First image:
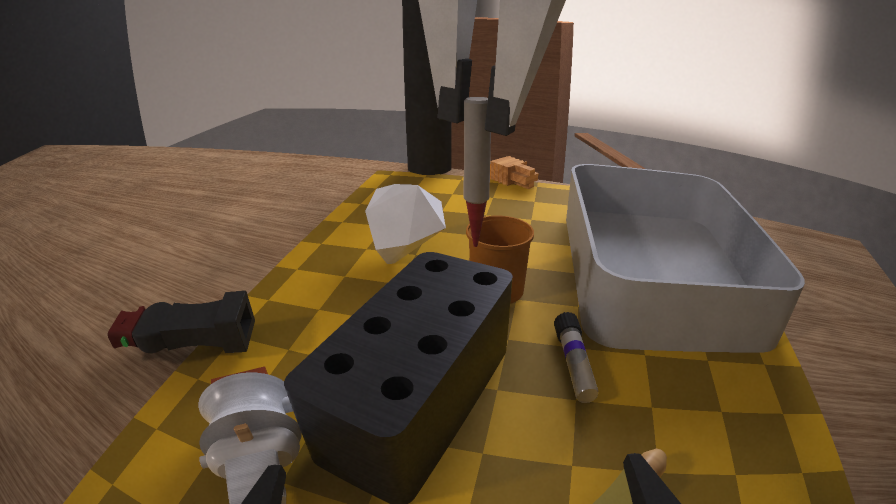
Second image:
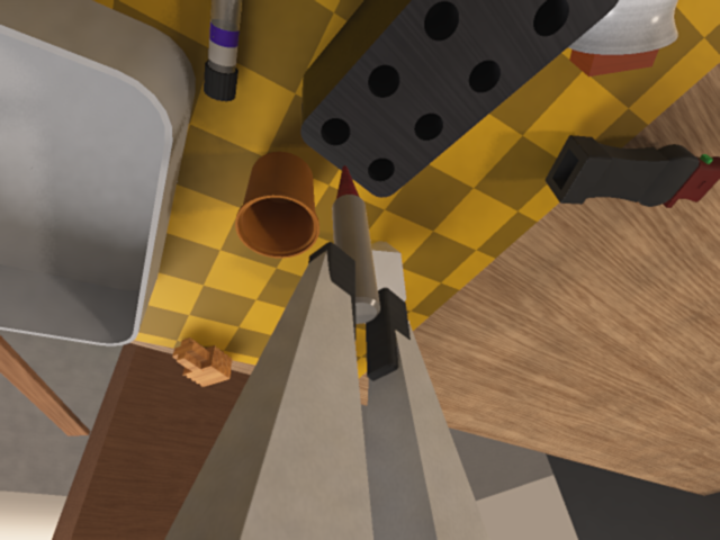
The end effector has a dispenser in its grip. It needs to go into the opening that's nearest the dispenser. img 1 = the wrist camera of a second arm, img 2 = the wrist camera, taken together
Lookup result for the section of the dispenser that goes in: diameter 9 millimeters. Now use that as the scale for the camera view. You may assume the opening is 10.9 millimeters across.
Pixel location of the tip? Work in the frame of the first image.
[475, 245]
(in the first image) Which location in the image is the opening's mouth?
[485, 278]
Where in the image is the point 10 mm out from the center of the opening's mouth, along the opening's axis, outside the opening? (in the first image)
[485, 259]
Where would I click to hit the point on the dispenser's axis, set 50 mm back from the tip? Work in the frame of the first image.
[477, 134]
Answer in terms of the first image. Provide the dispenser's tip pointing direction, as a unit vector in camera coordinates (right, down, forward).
[0.01, 0.87, 0.50]
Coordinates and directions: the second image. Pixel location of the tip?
[344, 167]
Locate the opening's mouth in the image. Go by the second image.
[335, 132]
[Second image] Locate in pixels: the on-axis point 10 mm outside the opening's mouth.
[336, 146]
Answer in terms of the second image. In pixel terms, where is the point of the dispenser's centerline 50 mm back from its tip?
[355, 270]
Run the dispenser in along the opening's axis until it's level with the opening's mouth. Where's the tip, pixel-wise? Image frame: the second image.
[342, 147]
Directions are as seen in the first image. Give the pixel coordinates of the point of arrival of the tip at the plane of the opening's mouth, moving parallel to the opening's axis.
[474, 271]
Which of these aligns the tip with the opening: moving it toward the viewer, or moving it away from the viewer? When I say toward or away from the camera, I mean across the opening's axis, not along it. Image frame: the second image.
toward
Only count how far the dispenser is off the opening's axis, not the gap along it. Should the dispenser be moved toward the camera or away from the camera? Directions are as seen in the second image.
toward the camera
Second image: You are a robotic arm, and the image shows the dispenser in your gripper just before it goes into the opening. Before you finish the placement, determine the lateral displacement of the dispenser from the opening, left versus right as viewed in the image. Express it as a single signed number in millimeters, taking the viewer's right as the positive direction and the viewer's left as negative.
+2.1 mm
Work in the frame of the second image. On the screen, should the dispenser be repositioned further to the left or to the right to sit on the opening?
It should be repositioned further to the left.
